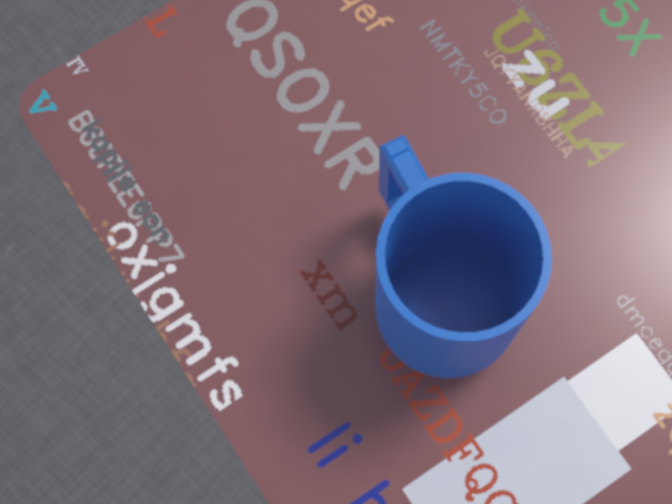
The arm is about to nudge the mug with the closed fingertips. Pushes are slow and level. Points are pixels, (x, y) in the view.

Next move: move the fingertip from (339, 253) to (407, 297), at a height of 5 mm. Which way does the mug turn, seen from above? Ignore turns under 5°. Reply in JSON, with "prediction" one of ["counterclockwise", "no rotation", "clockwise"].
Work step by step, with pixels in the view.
In the view, it goes mostly right.
The center of mass is at (447, 275). Projected to the push's height, it's at (442, 293).
The push's line passes below the center of mass.
Pushing right, below the center of mass, turns it counterclockwise.
Answer: {"prediction": "counterclockwise"}
